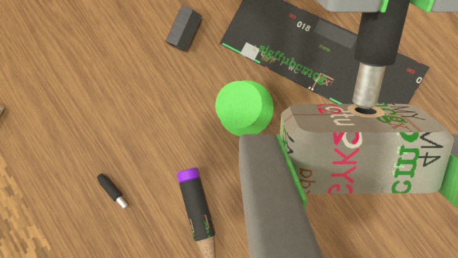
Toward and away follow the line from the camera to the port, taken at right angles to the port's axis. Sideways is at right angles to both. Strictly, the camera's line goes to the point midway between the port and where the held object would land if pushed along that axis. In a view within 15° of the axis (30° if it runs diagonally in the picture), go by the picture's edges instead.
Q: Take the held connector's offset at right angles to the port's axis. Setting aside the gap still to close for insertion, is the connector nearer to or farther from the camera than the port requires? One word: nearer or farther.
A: nearer

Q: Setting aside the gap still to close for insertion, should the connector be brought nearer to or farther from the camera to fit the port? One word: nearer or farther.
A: farther

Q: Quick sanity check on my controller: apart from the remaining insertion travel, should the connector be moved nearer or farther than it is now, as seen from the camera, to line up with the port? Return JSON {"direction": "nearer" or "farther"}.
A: {"direction": "farther"}

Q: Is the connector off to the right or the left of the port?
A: It's off to the left.

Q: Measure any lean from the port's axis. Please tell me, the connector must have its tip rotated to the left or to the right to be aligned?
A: To the right.

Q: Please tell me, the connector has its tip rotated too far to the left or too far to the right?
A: Too far to the left.
